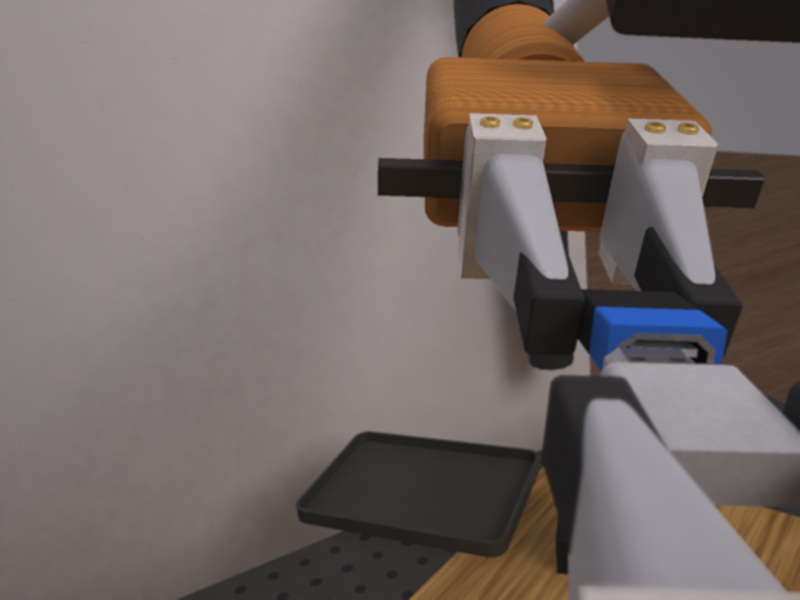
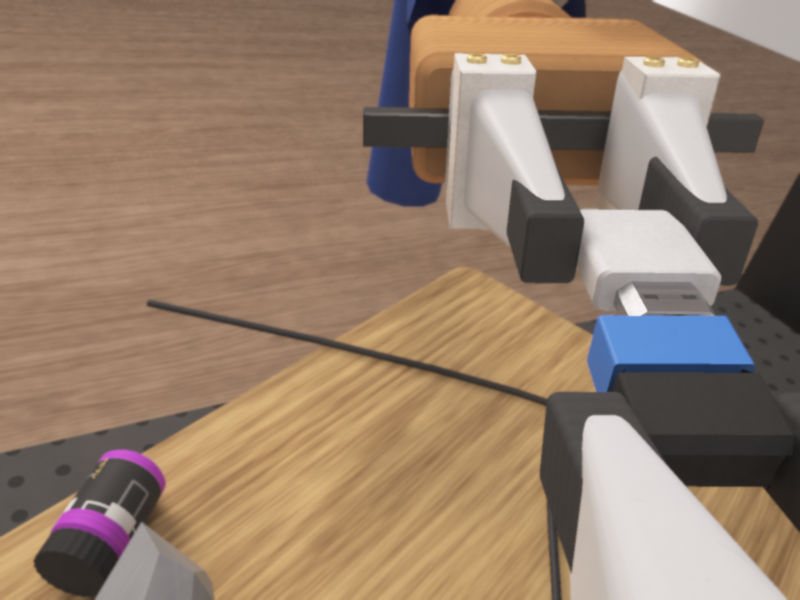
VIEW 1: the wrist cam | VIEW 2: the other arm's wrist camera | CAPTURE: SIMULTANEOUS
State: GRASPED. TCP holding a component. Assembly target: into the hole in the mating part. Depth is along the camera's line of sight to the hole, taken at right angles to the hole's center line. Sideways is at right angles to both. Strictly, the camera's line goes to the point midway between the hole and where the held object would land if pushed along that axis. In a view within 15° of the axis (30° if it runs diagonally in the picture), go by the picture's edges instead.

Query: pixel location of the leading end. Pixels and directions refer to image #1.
(646, 360)
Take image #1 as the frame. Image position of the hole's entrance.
(665, 353)
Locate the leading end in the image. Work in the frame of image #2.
(675, 324)
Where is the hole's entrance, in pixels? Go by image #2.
(655, 340)
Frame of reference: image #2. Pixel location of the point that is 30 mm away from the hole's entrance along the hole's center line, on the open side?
(607, 231)
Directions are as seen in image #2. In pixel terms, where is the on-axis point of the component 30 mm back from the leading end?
(622, 232)
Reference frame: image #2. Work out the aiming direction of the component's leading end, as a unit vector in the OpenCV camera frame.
[0.01, 0.56, -0.83]
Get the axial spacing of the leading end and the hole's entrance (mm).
4 mm
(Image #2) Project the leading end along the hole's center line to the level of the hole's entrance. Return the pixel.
(683, 340)
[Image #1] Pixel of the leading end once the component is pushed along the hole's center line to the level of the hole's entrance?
(639, 352)
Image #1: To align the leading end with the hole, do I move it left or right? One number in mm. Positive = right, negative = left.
+4
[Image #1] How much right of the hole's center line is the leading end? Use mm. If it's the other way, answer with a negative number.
-4
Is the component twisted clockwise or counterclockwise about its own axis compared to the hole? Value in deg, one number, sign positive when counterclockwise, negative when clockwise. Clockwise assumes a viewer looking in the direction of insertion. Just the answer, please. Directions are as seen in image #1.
0
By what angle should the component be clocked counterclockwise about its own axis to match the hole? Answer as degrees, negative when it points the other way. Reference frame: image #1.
0
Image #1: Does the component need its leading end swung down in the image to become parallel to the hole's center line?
Yes
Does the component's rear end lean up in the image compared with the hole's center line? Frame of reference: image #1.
No
